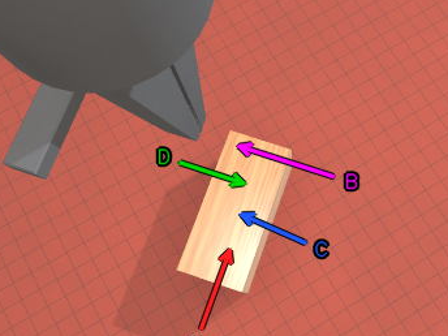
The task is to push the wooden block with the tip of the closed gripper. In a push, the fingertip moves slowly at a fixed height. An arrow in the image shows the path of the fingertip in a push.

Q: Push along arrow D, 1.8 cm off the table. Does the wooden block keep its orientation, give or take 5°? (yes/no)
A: no

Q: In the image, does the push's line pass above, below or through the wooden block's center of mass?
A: Above it

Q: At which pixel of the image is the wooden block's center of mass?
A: [239, 213]

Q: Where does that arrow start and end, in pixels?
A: From [180, 162] to [243, 183]
